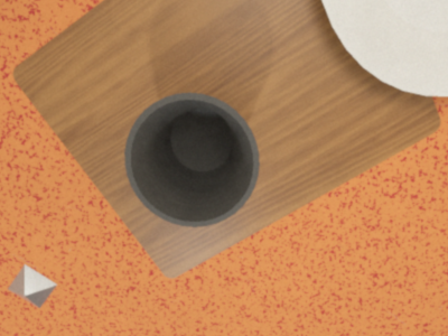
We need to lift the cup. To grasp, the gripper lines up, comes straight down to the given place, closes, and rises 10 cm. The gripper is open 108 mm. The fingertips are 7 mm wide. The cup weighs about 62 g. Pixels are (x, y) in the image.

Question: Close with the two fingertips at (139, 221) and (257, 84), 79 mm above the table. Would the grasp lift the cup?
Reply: Yes
